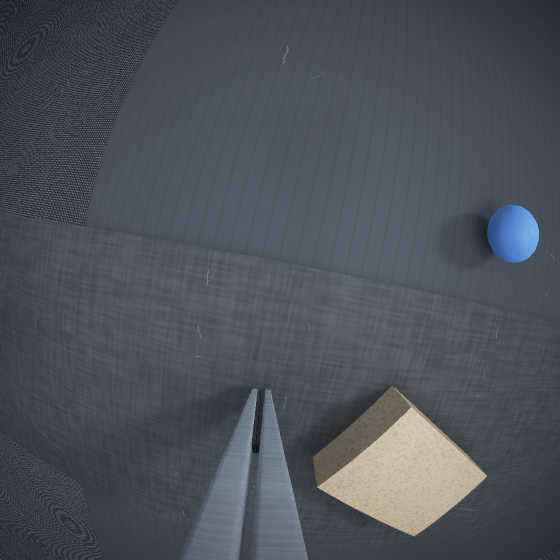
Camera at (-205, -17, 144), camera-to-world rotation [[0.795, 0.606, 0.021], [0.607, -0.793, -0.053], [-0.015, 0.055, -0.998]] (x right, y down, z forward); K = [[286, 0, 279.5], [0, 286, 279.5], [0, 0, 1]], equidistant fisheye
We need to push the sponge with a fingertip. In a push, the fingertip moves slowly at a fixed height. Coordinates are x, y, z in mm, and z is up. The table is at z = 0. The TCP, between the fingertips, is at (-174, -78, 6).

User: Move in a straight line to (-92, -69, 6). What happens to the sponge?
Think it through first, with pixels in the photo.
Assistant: The push goes from (261, 393) to (381, 450).
In the photo, it goes mostly right.
The center of mass is at (407, 472). Projected to the push's height, it's at (403, 465).
The push's line passes through the center of mass.
Pushing right, through the center of mass, slides it with almost no turn.
Answer: It slides along with almost no turn.
